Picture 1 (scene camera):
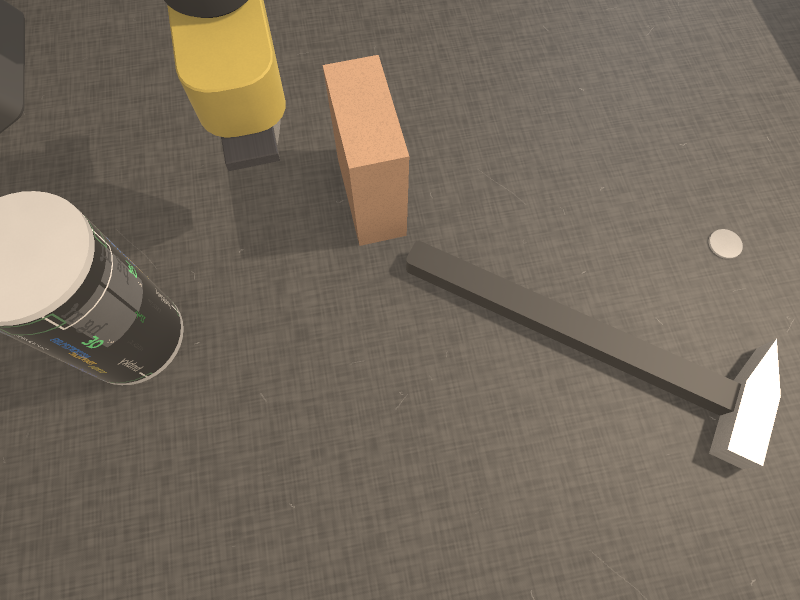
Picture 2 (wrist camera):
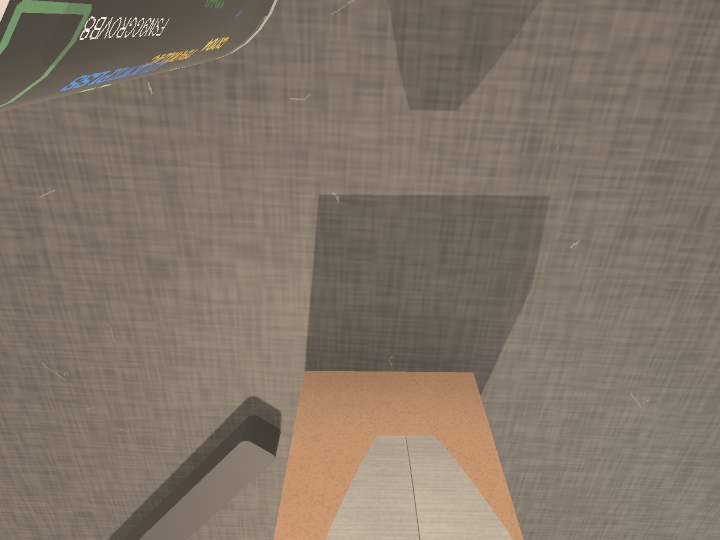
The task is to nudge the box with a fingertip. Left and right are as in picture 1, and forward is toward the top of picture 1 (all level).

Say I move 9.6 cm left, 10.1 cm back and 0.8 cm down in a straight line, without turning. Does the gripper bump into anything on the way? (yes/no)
yes
